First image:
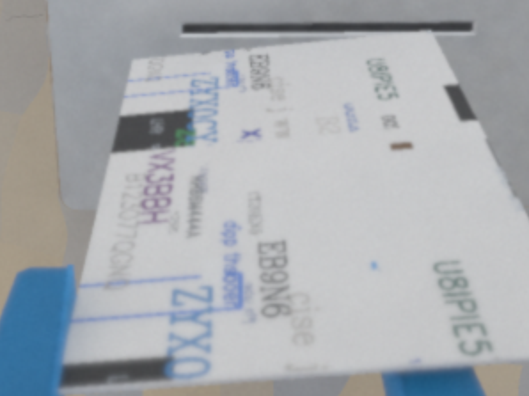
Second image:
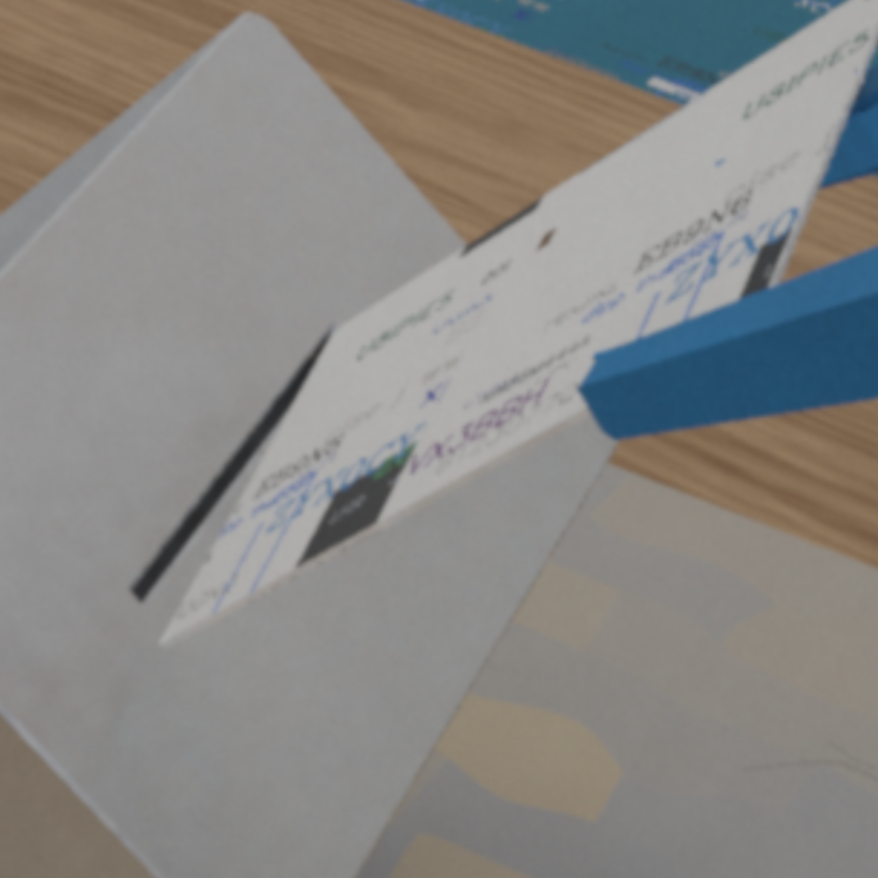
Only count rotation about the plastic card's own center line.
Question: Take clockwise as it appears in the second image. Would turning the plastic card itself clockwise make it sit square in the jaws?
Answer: yes
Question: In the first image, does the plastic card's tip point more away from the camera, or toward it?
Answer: away
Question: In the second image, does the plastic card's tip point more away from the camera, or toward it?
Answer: away
